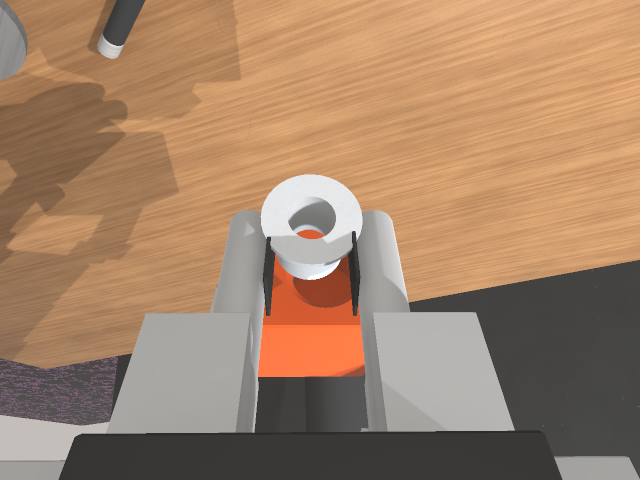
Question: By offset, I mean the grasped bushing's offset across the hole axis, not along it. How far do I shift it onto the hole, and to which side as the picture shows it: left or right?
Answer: 5.3 mm to the right
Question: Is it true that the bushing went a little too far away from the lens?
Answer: Yes
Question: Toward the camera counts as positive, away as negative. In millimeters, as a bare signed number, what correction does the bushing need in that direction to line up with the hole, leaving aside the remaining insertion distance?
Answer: 1.5
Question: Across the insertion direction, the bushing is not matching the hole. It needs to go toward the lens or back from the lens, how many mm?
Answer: Toward the lens, 1.5 mm.
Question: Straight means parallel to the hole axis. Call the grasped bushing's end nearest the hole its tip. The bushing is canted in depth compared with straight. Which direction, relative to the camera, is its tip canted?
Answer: Away from the camera
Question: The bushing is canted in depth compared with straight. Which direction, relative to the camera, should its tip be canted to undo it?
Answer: Toward the camera
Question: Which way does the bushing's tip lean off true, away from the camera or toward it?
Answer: Away
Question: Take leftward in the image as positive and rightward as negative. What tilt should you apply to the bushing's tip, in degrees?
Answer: -2.5°
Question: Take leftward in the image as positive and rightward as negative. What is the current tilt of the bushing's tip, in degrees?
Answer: 2.5°
